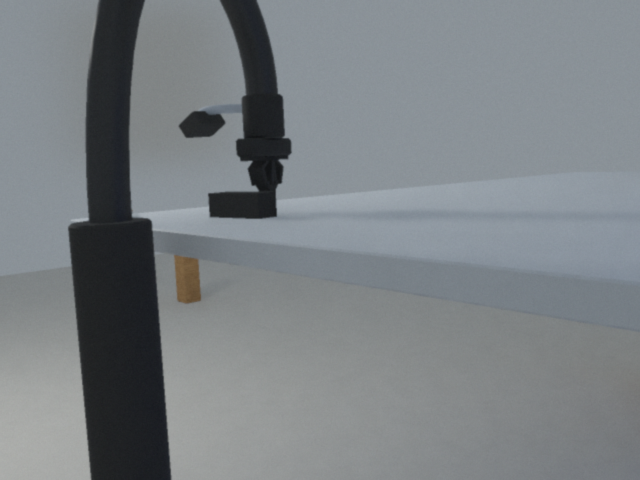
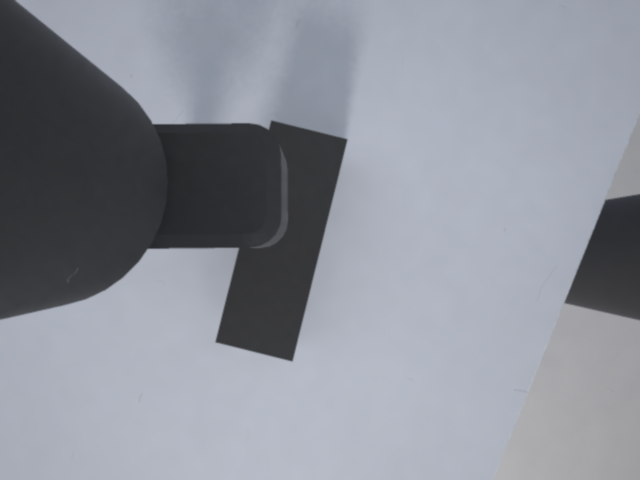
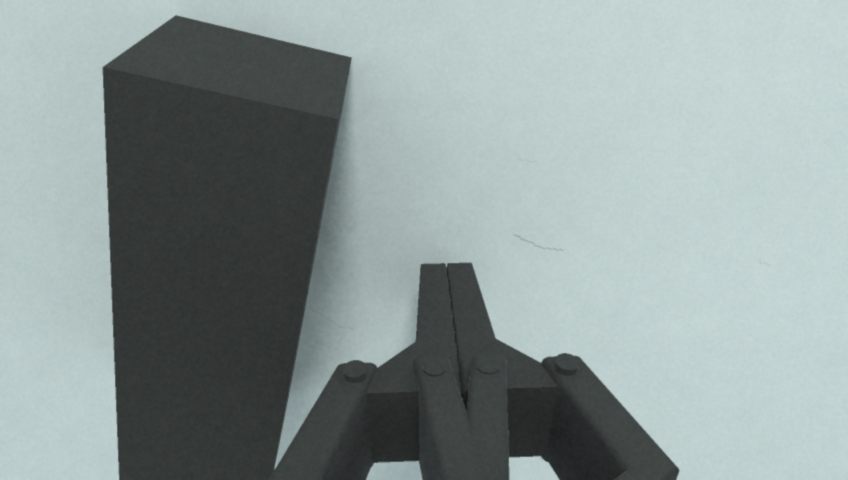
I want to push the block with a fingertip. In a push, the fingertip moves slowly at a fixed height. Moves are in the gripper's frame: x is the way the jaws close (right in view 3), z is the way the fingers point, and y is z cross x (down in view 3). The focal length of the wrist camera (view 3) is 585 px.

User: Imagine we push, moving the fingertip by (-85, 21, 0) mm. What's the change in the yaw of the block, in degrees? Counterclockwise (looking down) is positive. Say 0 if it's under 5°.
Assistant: -44

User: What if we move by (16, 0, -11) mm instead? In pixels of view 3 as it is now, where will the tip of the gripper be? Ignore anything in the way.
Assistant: (515, 323)

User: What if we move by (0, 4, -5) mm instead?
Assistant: (446, 319)
